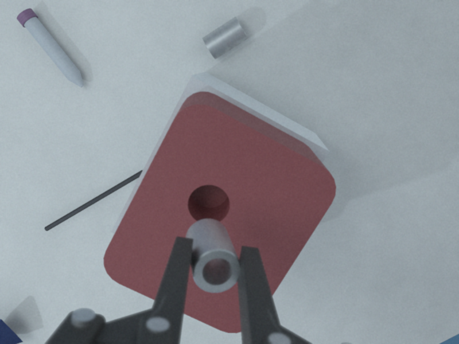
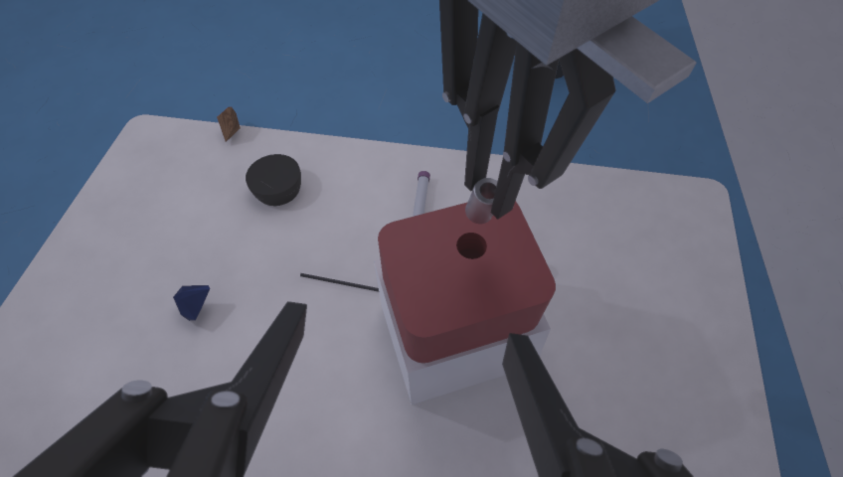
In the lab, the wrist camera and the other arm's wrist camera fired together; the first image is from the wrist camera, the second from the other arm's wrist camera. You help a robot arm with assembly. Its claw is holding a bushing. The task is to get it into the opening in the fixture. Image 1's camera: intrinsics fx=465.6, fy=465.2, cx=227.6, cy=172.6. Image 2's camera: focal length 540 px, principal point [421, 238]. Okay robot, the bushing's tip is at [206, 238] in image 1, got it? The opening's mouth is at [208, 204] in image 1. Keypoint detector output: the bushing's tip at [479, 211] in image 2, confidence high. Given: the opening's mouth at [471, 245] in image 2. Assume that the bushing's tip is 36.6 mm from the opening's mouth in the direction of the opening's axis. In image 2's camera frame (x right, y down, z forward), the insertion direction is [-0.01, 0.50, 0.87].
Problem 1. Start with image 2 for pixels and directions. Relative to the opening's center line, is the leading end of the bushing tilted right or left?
left
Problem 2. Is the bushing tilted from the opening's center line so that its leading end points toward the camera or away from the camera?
away
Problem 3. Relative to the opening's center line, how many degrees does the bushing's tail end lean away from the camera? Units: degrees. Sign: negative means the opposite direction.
-6
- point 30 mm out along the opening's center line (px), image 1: [206, 233]
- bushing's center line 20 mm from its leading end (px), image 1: [215, 266]
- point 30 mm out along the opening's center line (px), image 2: [476, 218]
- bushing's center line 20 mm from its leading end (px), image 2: [487, 194]
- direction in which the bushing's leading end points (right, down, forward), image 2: [-0.11, 0.38, 0.92]
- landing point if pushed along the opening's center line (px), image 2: [473, 244]
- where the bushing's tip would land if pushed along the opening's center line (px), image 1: [209, 202]
